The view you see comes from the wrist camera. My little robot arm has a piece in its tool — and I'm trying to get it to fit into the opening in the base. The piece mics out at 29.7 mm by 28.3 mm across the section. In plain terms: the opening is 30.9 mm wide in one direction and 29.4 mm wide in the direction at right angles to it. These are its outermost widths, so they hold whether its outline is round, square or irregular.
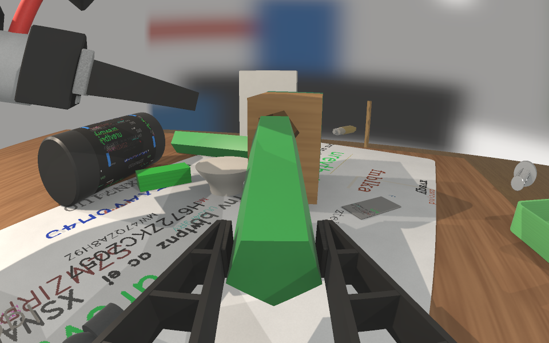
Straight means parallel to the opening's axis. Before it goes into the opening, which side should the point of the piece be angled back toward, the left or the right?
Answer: It should be angled back toward the right.
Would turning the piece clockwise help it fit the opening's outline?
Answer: No.
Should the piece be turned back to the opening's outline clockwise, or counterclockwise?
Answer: counterclockwise
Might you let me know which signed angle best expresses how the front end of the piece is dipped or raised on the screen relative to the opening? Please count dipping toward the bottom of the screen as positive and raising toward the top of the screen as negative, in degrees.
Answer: -7°
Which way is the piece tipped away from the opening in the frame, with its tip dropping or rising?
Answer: rising
